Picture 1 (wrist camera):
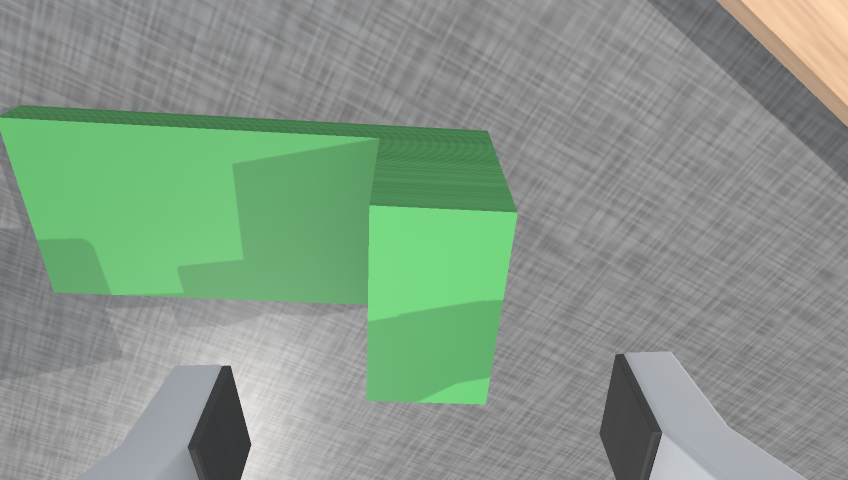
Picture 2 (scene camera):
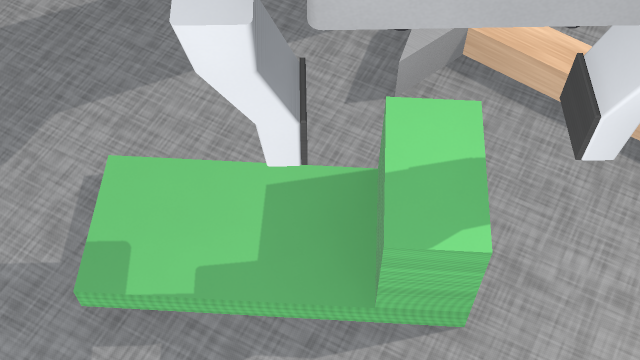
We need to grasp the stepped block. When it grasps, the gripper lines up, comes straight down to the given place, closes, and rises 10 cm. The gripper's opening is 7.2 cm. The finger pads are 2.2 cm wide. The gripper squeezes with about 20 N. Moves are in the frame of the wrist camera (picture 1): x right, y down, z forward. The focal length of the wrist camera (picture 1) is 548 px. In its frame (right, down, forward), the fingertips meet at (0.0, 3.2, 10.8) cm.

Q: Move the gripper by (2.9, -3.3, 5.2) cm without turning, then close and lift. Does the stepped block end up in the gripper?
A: No

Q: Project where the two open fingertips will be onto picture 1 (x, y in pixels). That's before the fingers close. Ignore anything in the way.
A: (399, 240) and (644, 233)

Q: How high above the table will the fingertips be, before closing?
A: 1.3 cm
